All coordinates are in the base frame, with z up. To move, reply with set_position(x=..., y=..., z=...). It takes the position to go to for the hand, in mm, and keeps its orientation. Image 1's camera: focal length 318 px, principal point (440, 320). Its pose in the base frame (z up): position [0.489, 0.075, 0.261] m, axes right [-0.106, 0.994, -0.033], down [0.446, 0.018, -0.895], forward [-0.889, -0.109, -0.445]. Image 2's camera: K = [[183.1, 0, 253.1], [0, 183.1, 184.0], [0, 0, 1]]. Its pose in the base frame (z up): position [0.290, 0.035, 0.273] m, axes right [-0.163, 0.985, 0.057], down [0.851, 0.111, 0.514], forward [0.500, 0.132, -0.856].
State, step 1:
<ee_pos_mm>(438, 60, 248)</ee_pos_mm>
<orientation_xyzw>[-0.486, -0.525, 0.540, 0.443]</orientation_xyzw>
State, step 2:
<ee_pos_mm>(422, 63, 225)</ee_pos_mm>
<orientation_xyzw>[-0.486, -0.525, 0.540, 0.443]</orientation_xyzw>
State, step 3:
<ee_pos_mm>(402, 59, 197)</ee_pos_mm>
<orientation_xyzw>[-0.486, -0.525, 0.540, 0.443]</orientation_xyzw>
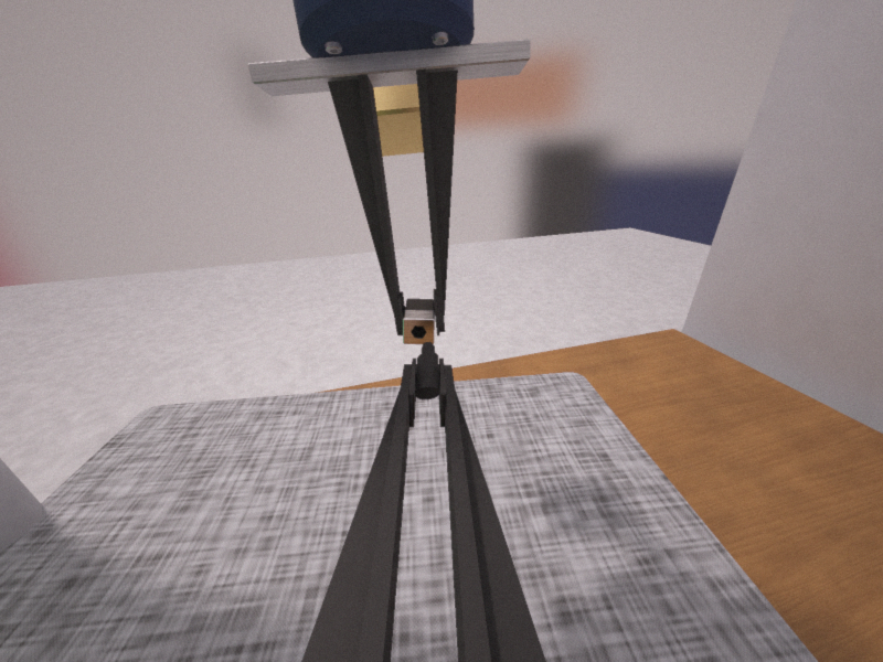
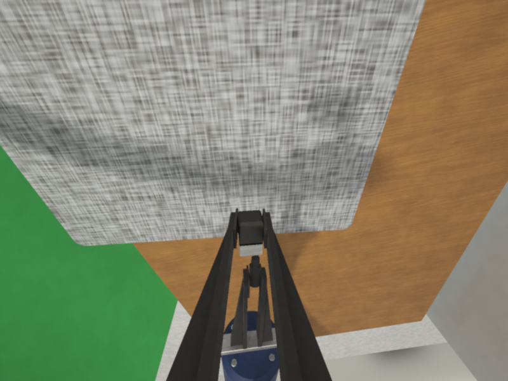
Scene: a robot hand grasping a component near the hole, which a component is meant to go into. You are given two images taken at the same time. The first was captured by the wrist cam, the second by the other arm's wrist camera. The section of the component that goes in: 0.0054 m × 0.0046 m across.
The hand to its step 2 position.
set_position(x=422, y=63, z=225)
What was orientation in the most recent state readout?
[-0.486, -0.525, 0.540, 0.443]
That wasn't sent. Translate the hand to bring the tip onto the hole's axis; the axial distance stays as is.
set_position(x=402, y=55, z=198)
